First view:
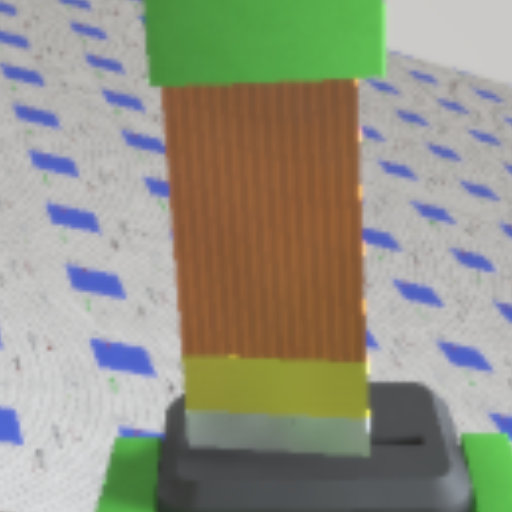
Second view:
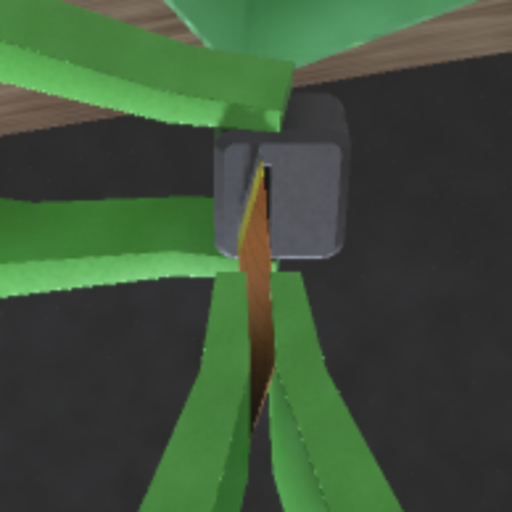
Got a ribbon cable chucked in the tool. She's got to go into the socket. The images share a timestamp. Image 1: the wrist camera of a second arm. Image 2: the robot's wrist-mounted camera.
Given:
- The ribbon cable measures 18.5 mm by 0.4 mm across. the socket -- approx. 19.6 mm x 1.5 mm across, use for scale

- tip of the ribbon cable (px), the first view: (278, 450)
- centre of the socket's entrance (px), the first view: (325, 440)
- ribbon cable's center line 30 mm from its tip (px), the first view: (262, 161)
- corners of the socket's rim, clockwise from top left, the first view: (229, 438), (420, 435), (422, 442), (229, 445)
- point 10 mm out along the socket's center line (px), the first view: (325, 350)
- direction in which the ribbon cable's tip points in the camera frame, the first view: [0.06, 0.95, 0.32]
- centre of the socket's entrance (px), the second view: (266, 208)
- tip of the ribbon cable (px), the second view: (248, 190)
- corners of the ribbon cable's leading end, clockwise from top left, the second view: (258, 150), (260, 151), (239, 227), (237, 226)
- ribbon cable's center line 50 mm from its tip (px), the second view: (260, 365)
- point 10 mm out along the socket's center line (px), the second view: (268, 238)
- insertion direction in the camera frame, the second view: [0.02, -0.53, 0.84]
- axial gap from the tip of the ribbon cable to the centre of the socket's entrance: 0.8 mm
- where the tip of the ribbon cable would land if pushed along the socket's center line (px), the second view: (248, 187)
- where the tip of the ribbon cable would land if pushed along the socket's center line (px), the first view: (278, 457)
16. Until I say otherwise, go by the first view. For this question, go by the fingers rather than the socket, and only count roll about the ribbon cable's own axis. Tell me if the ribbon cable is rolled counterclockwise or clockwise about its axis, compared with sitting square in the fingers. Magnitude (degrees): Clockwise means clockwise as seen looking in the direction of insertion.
clockwise, 13°
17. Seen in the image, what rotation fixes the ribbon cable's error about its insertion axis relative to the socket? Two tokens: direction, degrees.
anticlockwise 13
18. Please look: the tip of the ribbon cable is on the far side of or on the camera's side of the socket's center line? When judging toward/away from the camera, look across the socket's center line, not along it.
camera's side
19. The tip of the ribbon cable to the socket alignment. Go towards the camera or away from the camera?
away
